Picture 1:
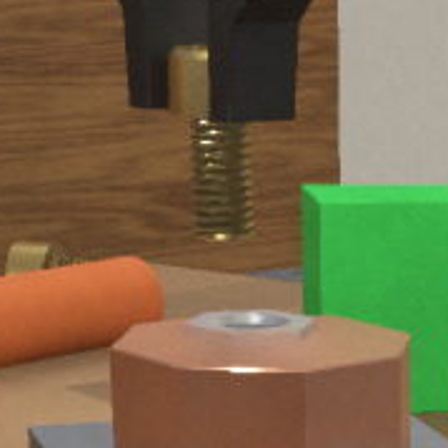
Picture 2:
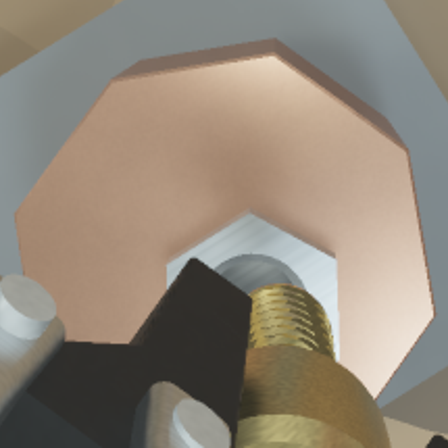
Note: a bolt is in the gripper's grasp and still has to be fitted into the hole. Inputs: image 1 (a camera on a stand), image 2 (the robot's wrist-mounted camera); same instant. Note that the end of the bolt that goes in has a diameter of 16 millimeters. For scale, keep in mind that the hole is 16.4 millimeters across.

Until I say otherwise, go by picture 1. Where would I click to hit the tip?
x=223, y=236
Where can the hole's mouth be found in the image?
x=251, y=321
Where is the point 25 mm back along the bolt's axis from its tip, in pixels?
x=220, y=132
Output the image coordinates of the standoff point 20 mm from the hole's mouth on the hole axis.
x=249, y=241
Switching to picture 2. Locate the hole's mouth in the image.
x=252, y=312
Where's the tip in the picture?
x=279, y=334
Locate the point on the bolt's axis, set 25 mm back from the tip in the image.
x=279, y=433
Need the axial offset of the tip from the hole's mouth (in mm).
21.9 mm
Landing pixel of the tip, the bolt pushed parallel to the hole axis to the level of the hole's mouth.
x=280, y=277
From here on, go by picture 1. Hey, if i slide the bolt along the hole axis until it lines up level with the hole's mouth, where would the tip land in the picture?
x=225, y=324
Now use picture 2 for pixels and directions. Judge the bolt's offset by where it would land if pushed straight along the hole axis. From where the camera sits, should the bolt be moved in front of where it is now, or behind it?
behind
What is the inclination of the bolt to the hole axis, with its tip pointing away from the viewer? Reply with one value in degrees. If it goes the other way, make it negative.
0
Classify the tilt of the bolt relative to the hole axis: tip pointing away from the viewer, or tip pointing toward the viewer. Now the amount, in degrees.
0°
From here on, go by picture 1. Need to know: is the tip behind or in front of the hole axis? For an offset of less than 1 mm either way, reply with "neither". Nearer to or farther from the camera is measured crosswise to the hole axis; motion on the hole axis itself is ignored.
In front
